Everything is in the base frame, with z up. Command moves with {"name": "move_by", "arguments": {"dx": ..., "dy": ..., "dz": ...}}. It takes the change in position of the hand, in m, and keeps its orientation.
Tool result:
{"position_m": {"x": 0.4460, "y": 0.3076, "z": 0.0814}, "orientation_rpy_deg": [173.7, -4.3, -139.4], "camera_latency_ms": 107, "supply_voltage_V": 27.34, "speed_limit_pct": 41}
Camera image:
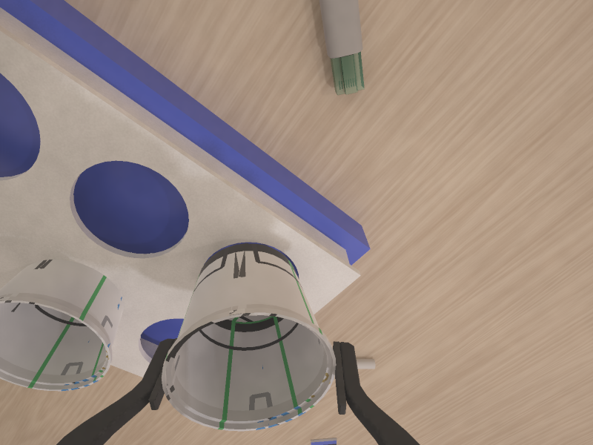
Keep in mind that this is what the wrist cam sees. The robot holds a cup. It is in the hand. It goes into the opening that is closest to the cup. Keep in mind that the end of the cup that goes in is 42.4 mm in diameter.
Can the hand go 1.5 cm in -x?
{"name": "move_by", "arguments": {"dx": -0.0150, "dy": 0.0000, "dz": 0.0000}}
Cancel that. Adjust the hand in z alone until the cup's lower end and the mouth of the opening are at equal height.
{"name": "move_by", "arguments": {"dx": 0.0000, "dy": 0.0000, "dz": -0.0087}}
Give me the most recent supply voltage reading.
27.34 V
